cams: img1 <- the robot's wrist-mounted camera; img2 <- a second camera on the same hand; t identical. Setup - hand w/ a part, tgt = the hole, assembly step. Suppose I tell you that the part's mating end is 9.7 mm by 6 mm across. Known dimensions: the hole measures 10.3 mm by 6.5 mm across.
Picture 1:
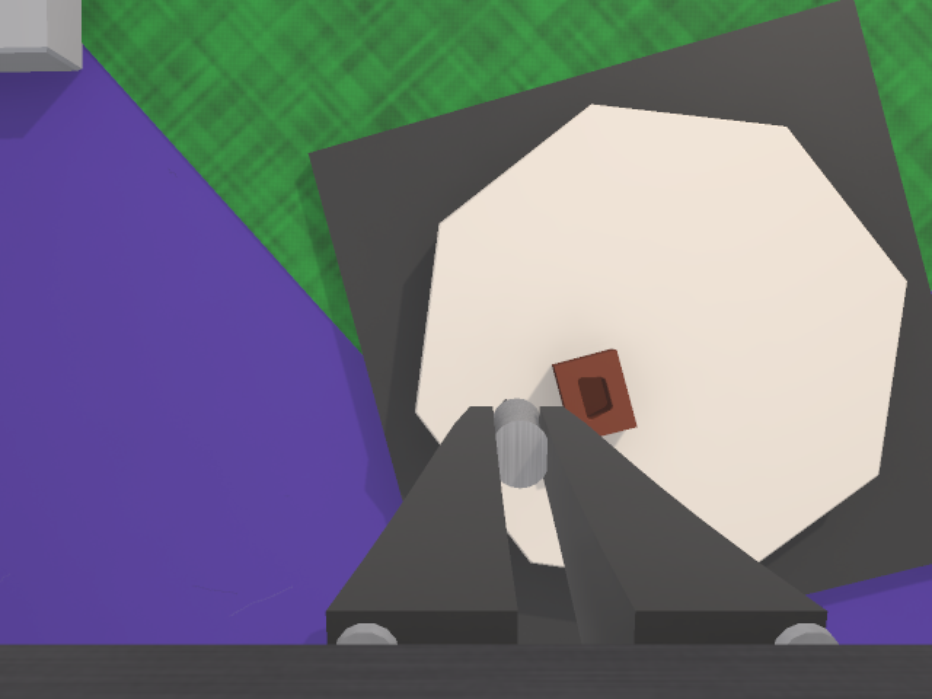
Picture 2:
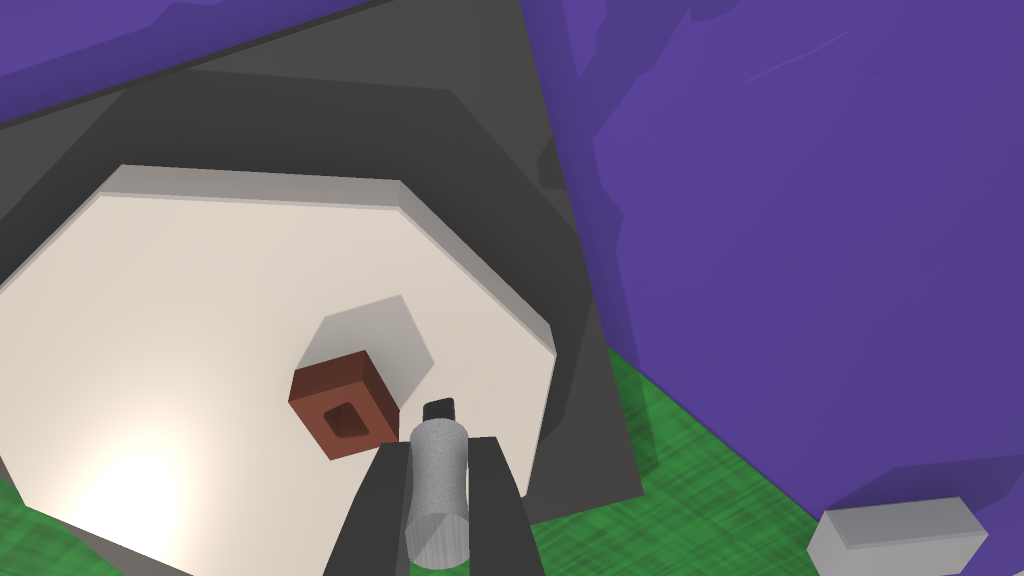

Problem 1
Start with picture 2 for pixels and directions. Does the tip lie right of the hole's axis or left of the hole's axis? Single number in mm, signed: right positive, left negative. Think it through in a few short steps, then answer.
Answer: Tip at x=439, y=416, hole at x=345, y=422
Gap along the axis ≈ 5.1 mm
Pushed straight in, it lands at x=439, y=397
Its miss has a component of 92.6 px right
Scale that way ≈ 5.04 px/mm
Offset = 92.6 / 5.04 = 18.4 mm
Final answer: 18.4

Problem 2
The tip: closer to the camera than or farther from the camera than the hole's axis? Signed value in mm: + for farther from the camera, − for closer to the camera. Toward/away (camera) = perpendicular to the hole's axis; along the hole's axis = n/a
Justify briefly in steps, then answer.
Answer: Tip at x=439, y=416, hole at x=345, y=422
Gap along the axis ≈ 5.1 mm
Pushed straight in, it lands at x=439, y=397
Its miss has a component of 26.4 px closer to the camera
Scale that way ≈ 3.45 px/mm
Offset = 26.4 / 3.45 = 7.7 mm
Final answer: -7.7

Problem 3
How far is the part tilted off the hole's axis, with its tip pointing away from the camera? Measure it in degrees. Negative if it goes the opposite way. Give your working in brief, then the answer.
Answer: If it were straight, the part would be seen about 48° from end-on
It's seen about 42° from end-on
Its back end leans 48 - 42 = 6° closer to the camera, so its tip points farther from the camera
Final answer: 6

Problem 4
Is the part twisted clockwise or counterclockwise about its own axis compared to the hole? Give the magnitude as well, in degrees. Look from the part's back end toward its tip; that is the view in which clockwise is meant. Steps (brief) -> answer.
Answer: Across its tip, its midline runs from x=425, y=417 to x=454, y=415
Matched to the hole, that would run from x=425, y=420 to x=453, y=412
So it's rolled about 15° clockwise
Final answer: 15 deg clockwise

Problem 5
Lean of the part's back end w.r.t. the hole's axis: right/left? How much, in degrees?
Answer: 2 deg left

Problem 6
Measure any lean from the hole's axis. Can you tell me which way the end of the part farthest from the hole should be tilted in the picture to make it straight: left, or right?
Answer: Right

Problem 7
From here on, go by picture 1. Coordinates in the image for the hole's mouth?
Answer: x=595, y=396

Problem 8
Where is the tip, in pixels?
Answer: x=515, y=419

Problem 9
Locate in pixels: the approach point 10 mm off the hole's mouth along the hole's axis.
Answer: x=601, y=400

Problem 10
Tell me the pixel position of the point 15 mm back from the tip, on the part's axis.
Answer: x=517, y=435

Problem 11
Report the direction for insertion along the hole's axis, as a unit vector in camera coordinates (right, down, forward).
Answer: [0.04, -0.02, 1.00]

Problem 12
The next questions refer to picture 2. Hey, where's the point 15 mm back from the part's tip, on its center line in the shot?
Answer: x=439, y=474

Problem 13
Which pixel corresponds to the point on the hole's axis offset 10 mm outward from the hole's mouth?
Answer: x=340, y=462

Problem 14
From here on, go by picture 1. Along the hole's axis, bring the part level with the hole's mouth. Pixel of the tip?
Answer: x=515, y=416

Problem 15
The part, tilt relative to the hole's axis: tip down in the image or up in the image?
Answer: Up

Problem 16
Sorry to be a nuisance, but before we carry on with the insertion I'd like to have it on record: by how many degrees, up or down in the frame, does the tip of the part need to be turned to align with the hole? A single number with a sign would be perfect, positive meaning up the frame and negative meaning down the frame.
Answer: -6°
